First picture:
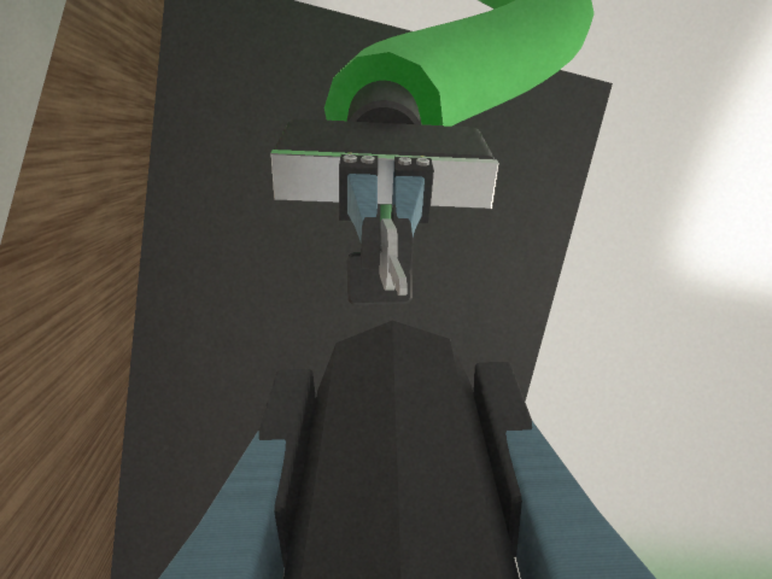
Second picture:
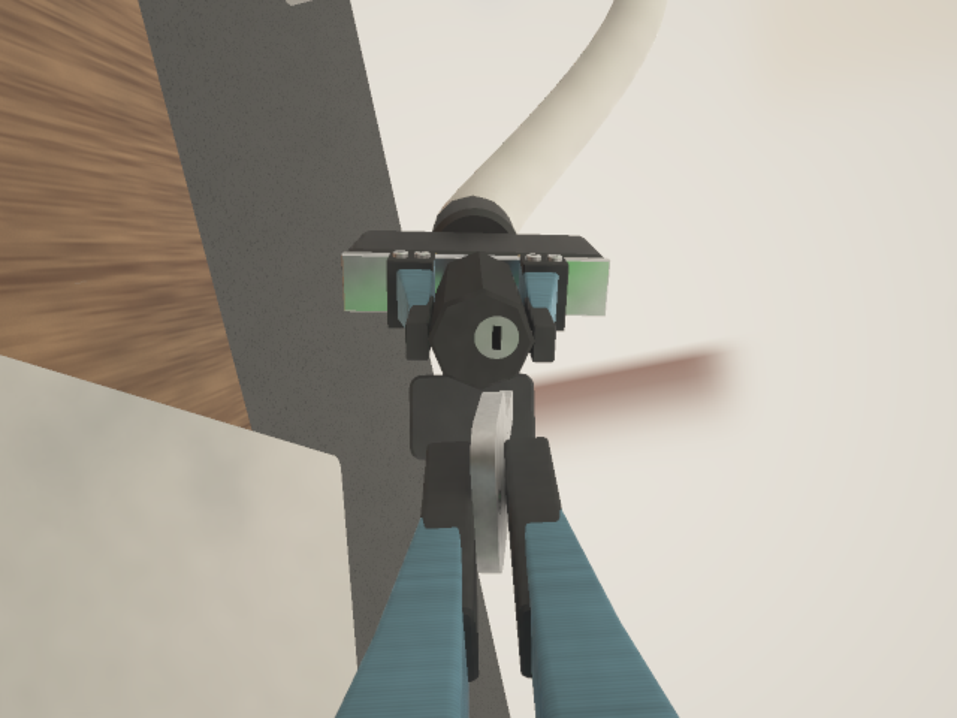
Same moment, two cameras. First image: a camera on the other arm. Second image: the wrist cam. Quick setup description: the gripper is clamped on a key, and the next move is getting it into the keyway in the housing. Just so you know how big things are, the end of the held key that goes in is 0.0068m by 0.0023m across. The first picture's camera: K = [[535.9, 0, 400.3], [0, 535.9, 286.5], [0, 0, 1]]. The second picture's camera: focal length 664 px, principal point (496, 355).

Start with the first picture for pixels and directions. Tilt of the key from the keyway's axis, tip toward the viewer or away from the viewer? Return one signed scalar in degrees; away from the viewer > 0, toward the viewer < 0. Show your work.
Tip at (403, 291)
30 mm back along its center line: (390, 259)
If it were straight, that would be at (400, 254)
The difference has a component of 3.8 px away from the viewer
At about 2.61 px/mm, that's 3.8 / 2.61 = 1.5 mm
Its rear end leans asin(1.5 / 30) = 3° that way, so its tip points toward the viewer
=> -3

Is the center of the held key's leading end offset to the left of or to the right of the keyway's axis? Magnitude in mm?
left, 0.9 mm

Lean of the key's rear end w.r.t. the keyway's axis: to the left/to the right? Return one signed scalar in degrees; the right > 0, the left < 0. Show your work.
Tip at (403, 291)
30 mm back along its center line: (390, 259)
If it were straight, that would be at (400, 254)
The difference has a component of 10.9 px to the left
At about 2.81 px/mm, that's 10.9 / 2.81 = 3.9 mm
Its rear end leans asin(3.9 / 30) = 7° that way, so its tip points to the right
=> -7

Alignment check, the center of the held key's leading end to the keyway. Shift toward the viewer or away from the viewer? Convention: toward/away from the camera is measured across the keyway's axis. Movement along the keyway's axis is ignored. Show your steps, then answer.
The first picture: tip at (403, 291), keyway at (415, 388)
The second picture: tip at (507, 397), keyway at (496, 337)
Let g be the gap along the axis, d the offset away from the first picture's camera, and s the offset to the right in the first picture
s ≈ -0.9 mm
In the first picture it looks 29.3 mm out along the axis: 0.59 g - 0.81 d - 0.01 s = 29.3
In the second picture it looks 12.4 mm out along the axis: 0.31 g - 0.92 d + 0.22 s = 12.4
Solving: g = 57.4 mm, d = 5.6 mm
=> toward

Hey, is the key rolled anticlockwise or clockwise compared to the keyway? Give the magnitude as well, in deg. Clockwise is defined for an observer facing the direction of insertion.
anticlockwise, 4°
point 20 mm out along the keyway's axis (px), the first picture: (411, 338)
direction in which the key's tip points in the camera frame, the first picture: [0.16, 0.37, -0.92]
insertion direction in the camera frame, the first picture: [0.03, 0.43, -0.90]
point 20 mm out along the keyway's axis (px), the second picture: (500, 361)
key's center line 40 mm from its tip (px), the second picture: (490, 489)
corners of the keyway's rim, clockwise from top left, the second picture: (492, 325), (501, 325), (500, 349), (491, 349)
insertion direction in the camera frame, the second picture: [-0.05, -0.33, 0.94]
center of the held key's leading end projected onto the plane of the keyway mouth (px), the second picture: (495, 319)
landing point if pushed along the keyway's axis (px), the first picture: (413, 410)

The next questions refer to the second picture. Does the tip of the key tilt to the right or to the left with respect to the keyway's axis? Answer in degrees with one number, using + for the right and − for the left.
7
